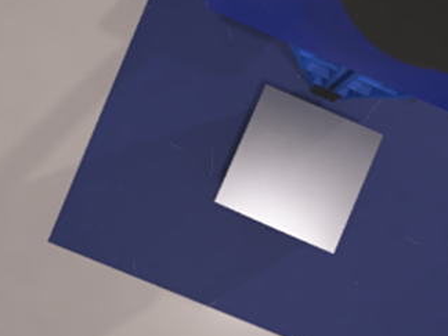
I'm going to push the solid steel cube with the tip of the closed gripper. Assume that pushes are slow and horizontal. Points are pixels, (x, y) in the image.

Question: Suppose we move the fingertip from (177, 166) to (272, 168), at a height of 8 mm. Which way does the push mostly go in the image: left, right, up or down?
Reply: right

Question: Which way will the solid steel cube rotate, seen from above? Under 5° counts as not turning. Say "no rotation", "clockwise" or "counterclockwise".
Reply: no rotation
